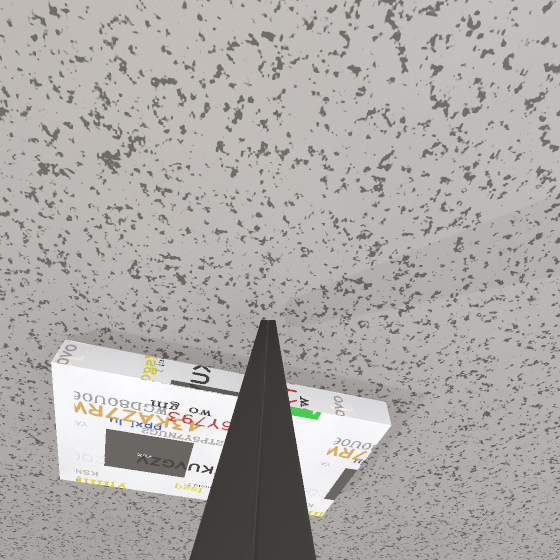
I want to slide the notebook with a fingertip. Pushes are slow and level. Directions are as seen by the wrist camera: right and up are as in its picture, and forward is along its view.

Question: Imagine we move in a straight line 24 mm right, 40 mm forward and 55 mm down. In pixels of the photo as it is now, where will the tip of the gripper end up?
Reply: (319, 429)

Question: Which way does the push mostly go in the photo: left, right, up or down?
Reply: down

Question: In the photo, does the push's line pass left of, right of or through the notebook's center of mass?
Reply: Right of it

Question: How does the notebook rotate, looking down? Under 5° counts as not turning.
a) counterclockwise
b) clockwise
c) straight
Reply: b
